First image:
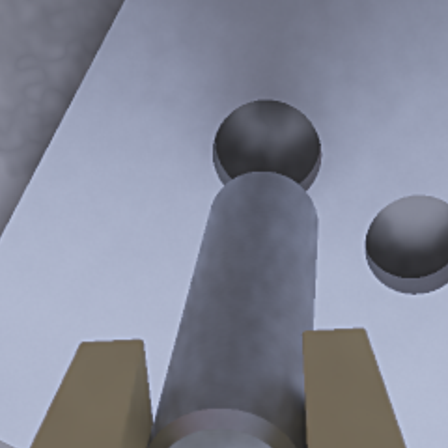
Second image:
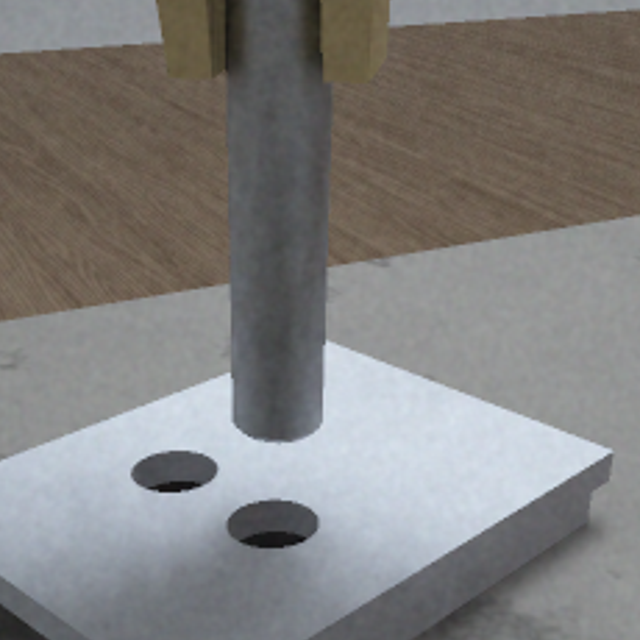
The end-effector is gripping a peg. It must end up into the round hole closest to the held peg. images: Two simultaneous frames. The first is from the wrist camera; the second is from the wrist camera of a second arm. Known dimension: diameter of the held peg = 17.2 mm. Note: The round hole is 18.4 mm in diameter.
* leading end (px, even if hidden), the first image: [263, 221]
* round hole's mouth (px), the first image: [267, 154]
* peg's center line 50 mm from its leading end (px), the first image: [241, 368]
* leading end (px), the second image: [277, 426]
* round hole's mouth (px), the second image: [272, 523]
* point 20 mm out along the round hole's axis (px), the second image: [269, 432]
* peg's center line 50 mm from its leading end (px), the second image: [279, 152]
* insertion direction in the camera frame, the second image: [-0.01, 0.82, 0.57]
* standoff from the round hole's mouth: 18.7 mm
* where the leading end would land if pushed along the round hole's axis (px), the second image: [280, 510]
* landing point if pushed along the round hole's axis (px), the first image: [266, 184]
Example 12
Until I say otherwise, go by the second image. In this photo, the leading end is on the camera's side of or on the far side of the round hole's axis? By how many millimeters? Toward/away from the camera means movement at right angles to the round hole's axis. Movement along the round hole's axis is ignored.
far side, 4.8 mm
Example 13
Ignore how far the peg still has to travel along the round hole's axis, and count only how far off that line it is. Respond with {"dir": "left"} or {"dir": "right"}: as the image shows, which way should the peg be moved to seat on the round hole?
{"dir": "left"}
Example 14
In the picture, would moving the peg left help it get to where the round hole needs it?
Yes
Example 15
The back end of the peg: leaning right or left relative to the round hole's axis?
right
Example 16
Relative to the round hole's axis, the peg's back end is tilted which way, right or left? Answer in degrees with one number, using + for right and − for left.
2
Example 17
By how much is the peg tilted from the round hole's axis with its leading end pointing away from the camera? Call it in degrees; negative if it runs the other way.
-1
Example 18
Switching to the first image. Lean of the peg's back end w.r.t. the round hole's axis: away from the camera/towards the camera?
away
